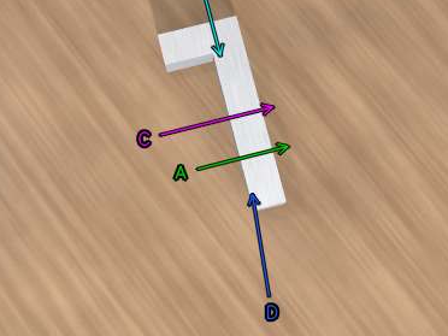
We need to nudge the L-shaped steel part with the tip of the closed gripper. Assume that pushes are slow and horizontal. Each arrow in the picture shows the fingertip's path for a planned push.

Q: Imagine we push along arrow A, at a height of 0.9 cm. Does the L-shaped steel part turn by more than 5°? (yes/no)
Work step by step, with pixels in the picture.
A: The push goes from [197, 169] to [287, 146].
In the picture, it goes mostly right.
The center of mass is at [232, 99].
The push's line passes below the center of mass.
Pushing right, below the center of mass, turns it counterclockwise.
Answer: yes
